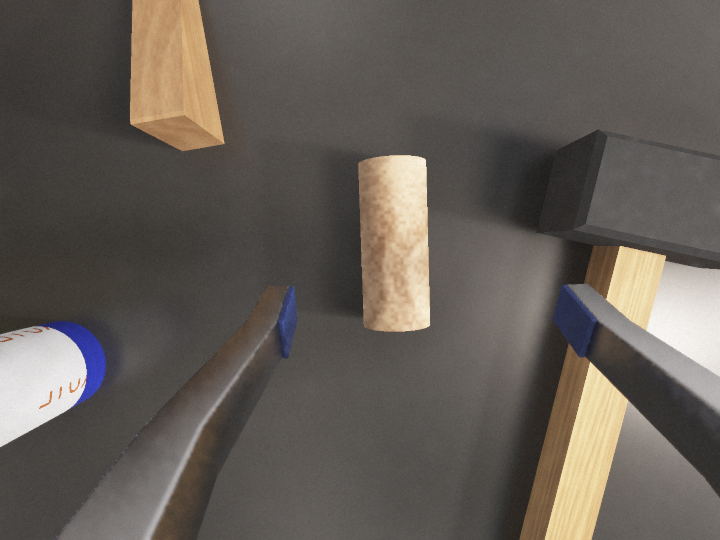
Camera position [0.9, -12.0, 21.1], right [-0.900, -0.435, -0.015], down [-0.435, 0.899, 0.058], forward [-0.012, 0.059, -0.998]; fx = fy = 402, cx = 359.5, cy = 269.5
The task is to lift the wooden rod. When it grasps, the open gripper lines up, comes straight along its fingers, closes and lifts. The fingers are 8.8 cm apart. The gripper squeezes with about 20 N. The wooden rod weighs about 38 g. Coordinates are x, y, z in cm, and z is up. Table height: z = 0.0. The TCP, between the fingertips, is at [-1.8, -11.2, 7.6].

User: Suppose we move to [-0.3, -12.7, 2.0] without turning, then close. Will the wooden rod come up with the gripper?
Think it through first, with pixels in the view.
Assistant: Open fingertips: [301, 245] and [487, 244]
Their height above the table: 2.0 cm
Way in: clear.
The fingers overlap it by 1.7 cm from their tips.
Width at the pads: 3.1 cm
Once gripped, the pads press on it about 5° from head-on.
Weight: about 38 g
Center of mass: [394, 244]
The pads can hold that.
Answer: Yes.
